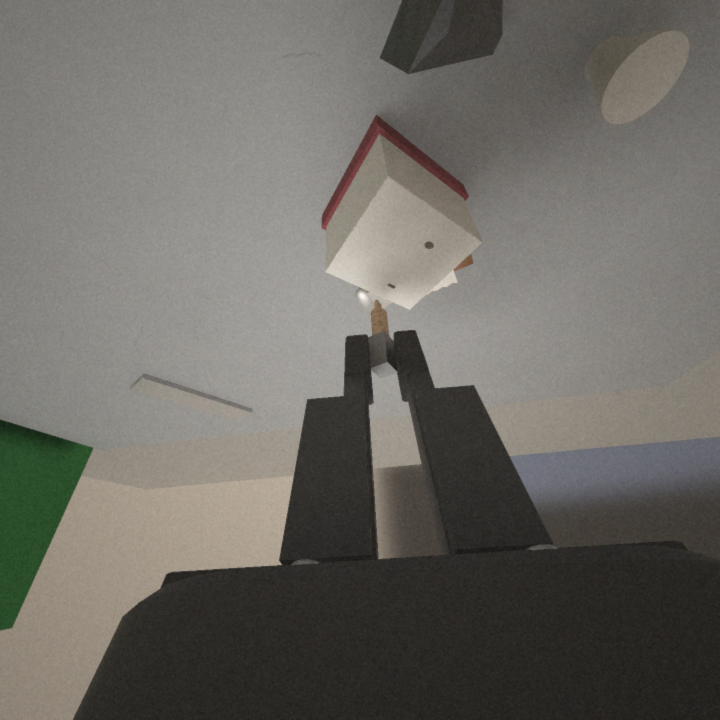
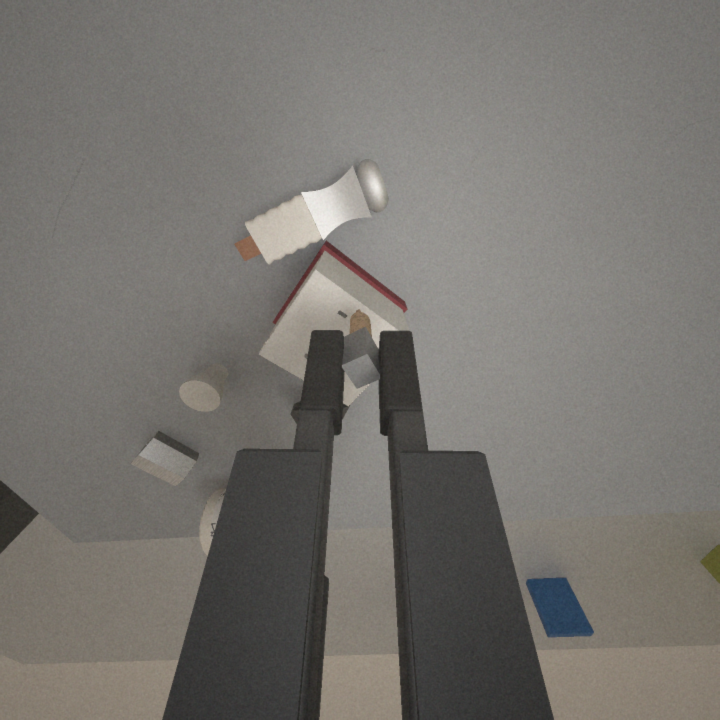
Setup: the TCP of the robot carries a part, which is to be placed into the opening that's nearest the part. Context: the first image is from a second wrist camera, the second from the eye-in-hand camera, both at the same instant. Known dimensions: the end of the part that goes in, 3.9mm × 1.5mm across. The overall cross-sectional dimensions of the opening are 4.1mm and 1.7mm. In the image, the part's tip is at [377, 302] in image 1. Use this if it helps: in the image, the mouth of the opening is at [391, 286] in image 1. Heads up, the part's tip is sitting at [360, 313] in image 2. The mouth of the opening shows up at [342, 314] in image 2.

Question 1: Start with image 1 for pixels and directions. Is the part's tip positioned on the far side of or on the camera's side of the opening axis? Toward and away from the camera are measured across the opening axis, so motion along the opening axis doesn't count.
Far side
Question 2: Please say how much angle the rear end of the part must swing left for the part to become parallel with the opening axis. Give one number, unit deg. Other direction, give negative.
-1
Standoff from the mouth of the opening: 6.7 mm
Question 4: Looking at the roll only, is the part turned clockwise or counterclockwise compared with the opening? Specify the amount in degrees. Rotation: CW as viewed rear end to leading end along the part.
25 degrees clockwise
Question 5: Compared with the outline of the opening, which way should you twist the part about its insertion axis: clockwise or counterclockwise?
Twist it counterclockwise.
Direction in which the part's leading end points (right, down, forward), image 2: [-0.01, -0.55, 0.84]
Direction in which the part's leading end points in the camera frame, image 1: [-0.03, -0.82, 0.57]
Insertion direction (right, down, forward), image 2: [0.00, -0.53, 0.85]
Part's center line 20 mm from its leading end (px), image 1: [380, 334]
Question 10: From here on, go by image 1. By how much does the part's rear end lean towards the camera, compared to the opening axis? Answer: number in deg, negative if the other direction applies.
2
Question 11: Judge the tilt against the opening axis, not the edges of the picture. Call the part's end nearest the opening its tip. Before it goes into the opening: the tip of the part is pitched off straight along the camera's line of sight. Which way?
Away from the lens
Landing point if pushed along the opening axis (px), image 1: [376, 292]
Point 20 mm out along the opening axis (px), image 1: [396, 317]
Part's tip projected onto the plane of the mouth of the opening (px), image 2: [360, 307]
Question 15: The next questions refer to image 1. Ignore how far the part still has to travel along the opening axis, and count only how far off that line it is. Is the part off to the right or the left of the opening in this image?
The left
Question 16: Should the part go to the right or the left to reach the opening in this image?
The right
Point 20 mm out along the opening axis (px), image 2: [339, 336]
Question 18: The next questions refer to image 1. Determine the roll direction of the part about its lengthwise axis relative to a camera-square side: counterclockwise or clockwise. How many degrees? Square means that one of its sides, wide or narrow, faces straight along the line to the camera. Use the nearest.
Can't tell exactly from this view: probably between 6 degrees clockwise and 32 degrees counterclockwise. A closer look or another angle would help.
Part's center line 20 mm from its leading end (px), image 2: [360, 339]
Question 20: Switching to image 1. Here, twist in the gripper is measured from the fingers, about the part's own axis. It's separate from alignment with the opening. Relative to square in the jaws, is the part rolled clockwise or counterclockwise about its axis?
Counterclockwise
